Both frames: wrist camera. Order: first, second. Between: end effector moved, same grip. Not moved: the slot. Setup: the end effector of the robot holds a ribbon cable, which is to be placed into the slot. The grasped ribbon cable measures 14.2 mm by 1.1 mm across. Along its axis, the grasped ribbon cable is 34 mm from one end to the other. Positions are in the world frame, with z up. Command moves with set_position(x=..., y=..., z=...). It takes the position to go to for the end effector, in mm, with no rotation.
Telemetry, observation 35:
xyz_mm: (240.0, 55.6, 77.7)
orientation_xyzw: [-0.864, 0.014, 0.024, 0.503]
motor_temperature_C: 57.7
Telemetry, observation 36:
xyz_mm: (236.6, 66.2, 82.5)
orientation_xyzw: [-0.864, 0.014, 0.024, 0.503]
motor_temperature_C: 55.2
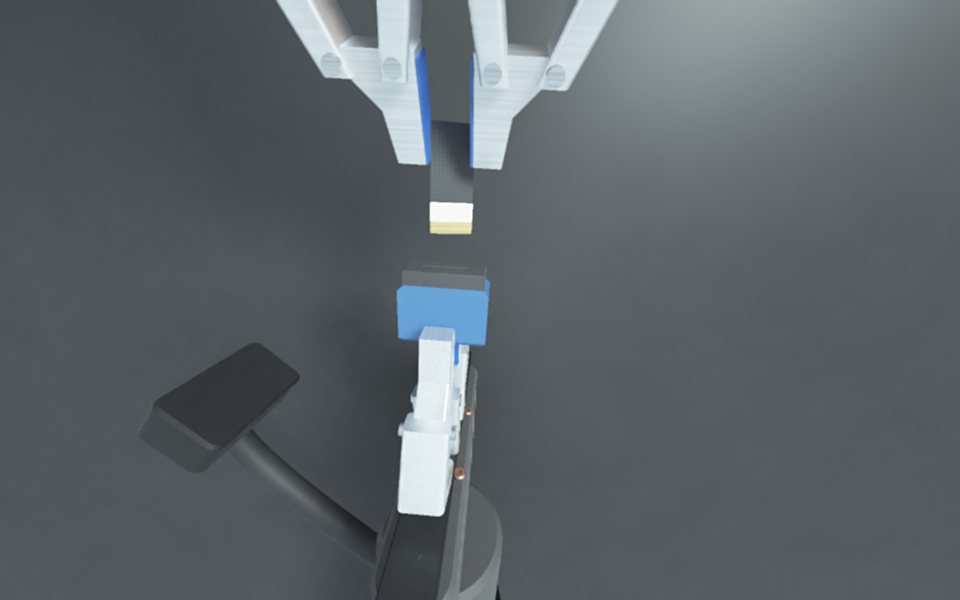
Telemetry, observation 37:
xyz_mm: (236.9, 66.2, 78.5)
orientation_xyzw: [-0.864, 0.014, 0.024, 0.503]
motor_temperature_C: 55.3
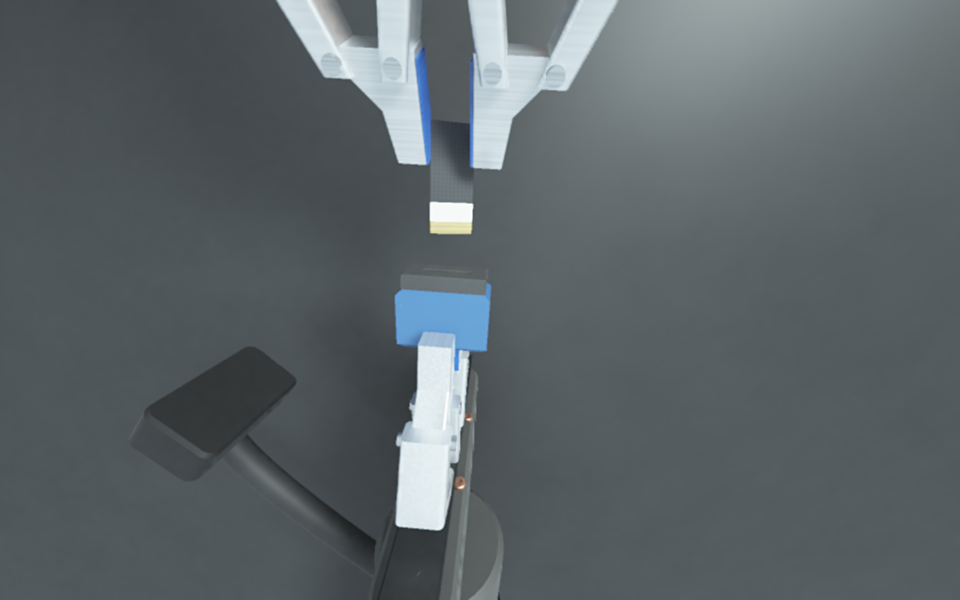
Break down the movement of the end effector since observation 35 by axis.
(-3.1, 10.6, 0.8)

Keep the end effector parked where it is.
set_position(x=236.9, y=66.2, z=78.5)
